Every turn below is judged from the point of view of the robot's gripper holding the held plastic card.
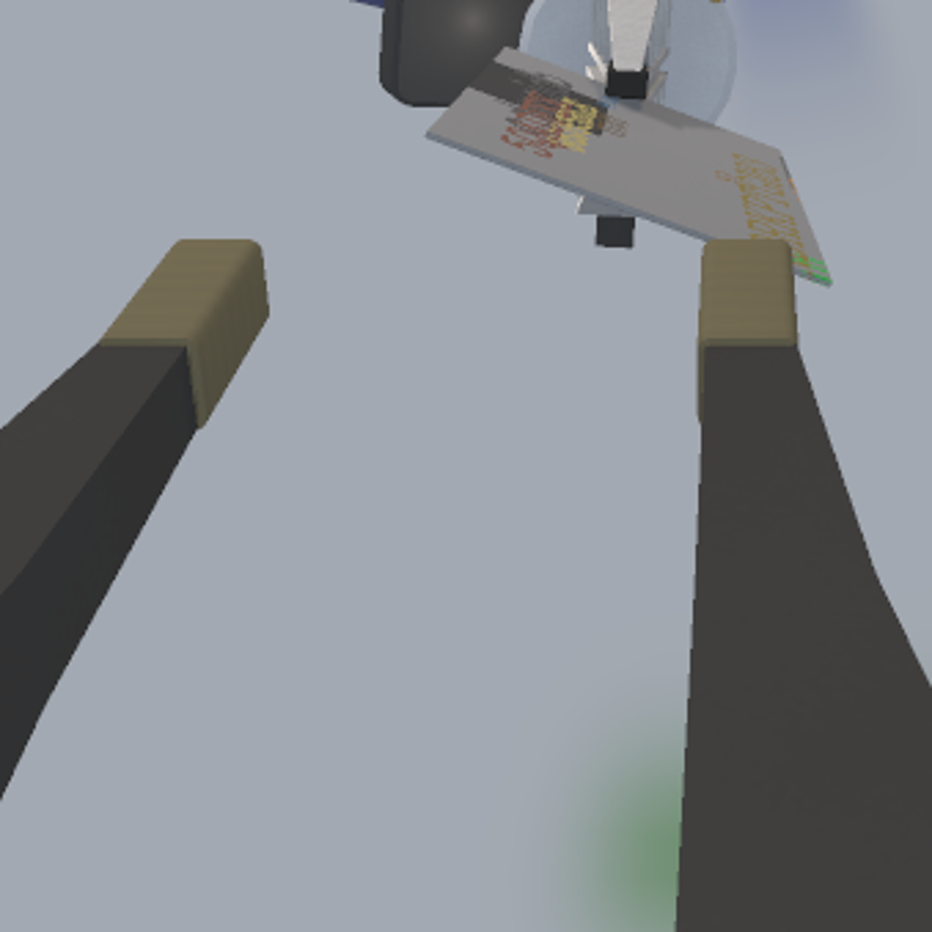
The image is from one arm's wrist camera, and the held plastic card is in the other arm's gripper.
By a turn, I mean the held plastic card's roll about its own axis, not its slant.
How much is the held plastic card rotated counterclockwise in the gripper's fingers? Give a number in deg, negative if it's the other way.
16.7

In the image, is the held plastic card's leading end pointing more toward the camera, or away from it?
toward
